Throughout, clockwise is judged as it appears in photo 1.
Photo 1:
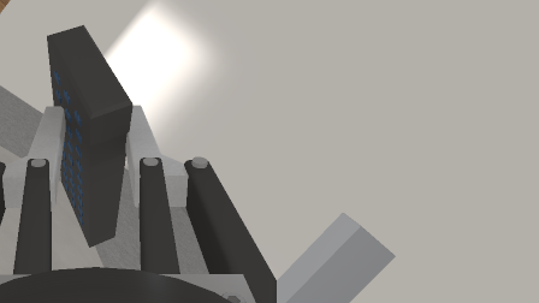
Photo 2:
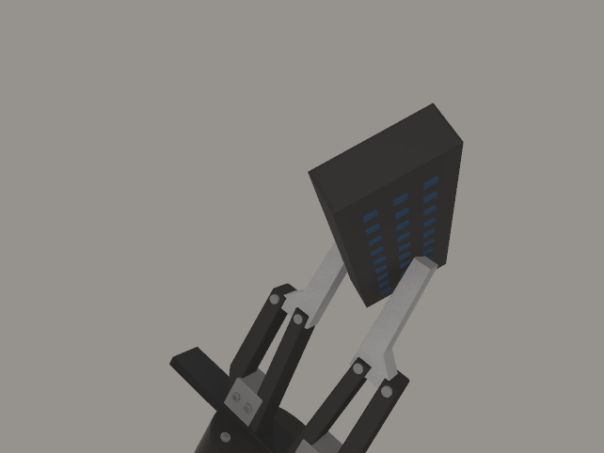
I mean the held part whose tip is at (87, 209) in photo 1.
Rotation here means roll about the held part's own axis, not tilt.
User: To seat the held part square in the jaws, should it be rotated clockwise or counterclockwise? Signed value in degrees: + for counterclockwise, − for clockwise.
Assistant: -23

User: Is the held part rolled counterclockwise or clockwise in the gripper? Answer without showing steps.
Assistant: Counterclockwise
